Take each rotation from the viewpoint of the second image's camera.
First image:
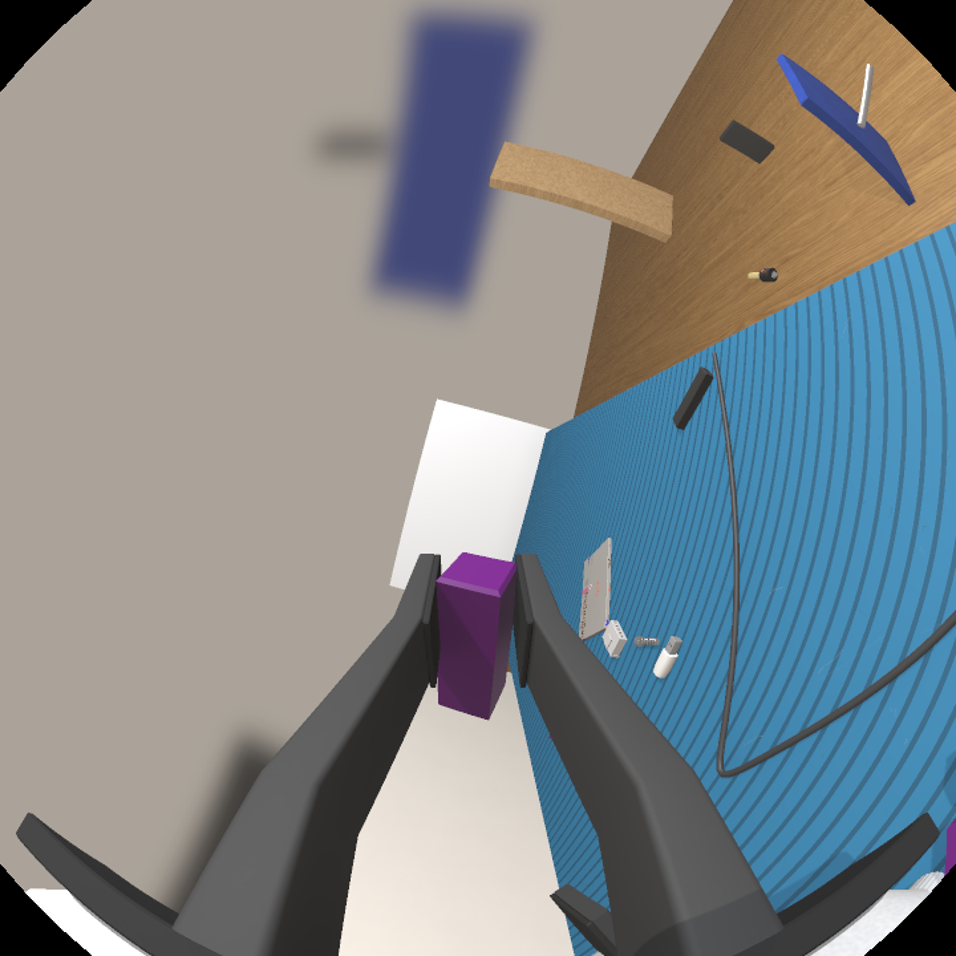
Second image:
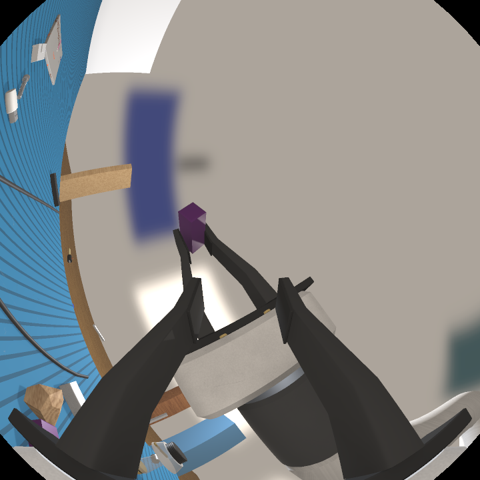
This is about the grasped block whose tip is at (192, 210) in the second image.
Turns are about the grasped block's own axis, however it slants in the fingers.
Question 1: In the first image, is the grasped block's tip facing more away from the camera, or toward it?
Away
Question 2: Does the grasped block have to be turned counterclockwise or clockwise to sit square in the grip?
Clockwise
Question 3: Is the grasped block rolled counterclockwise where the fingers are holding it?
Yes
